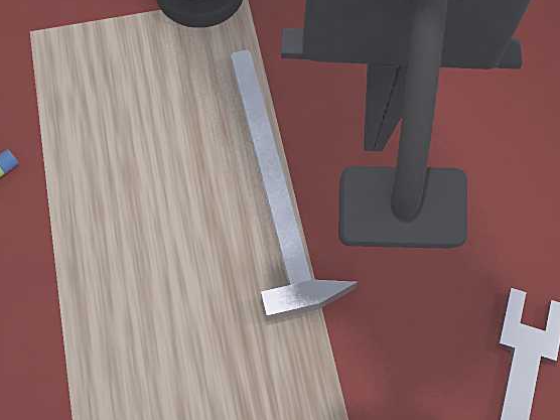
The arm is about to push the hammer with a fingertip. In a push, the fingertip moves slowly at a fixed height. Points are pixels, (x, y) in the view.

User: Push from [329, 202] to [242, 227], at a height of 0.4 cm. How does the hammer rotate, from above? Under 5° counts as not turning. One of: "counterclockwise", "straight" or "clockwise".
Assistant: counterclockwise
